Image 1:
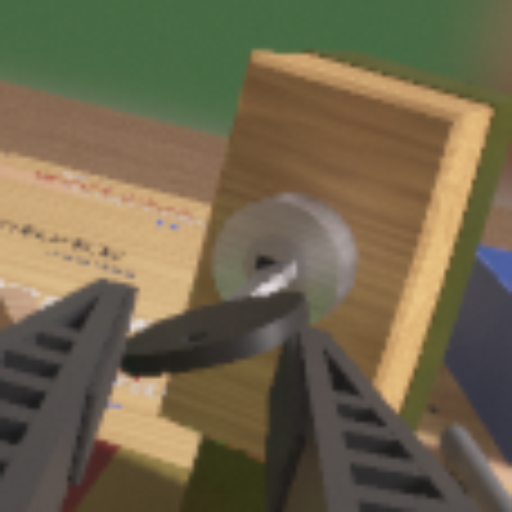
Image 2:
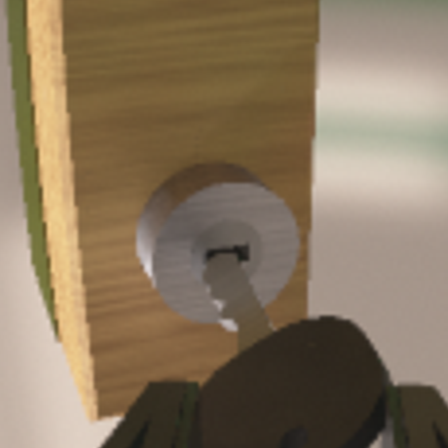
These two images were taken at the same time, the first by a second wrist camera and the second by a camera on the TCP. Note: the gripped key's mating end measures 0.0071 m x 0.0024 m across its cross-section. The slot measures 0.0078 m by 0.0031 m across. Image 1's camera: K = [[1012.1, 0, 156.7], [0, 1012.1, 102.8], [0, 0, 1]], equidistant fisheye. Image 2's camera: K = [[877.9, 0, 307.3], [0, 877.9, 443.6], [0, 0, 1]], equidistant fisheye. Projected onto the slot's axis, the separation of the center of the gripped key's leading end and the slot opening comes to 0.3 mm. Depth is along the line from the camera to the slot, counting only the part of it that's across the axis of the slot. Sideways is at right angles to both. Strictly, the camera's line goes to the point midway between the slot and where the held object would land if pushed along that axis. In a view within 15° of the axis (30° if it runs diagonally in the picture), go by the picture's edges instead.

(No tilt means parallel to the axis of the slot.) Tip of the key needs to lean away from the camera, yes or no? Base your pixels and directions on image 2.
No

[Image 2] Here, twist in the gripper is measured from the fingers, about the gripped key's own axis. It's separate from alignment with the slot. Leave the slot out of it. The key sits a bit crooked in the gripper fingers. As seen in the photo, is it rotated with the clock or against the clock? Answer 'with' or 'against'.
against

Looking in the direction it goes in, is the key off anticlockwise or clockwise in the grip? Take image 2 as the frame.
anticlockwise

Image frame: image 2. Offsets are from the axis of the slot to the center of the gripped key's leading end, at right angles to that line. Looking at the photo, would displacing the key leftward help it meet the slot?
No

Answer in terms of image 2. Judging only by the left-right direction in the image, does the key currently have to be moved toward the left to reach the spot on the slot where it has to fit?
No

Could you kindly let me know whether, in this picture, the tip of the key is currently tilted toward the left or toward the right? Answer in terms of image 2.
The tip is tilted toward the right.

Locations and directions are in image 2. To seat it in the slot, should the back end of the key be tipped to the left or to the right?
right

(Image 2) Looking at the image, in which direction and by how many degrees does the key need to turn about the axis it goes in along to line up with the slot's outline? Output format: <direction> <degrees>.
clockwise 30

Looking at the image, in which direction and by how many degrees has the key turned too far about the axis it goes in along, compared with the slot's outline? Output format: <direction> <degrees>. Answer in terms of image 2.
counterclockwise 30
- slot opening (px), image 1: [274, 267]
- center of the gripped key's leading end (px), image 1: [284, 267]
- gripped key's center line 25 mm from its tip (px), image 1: [248, 300]
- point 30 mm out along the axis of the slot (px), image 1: [209, 300]
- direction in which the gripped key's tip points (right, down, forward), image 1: [0.36, -0.07, 0.93]
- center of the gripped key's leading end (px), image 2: [217, 262]
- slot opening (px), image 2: [227, 255]
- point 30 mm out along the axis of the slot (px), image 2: [294, 340]
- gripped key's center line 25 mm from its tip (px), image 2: [249, 334]
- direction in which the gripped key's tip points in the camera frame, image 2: [-0.27, -0.59, 0.76]
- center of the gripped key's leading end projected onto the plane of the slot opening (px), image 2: [216, 261]
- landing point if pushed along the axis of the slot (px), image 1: [284, 267]
